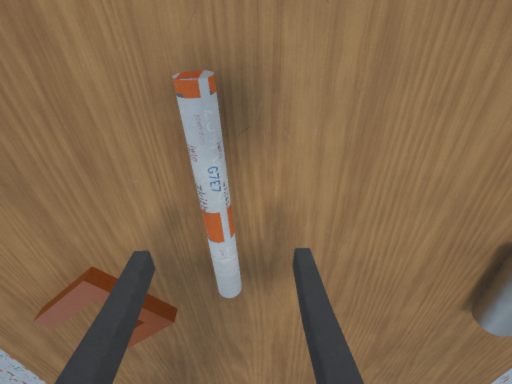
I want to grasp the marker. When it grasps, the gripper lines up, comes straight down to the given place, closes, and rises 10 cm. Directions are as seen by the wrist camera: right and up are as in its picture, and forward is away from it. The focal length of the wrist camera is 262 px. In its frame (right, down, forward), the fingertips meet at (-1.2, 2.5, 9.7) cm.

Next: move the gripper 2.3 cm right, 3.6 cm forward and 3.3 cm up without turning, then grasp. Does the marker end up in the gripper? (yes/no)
no

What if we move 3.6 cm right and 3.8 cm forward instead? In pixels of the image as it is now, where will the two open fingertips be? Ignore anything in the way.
(252, 241) and (353, 239)

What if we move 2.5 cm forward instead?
(173, 246) and (285, 244)
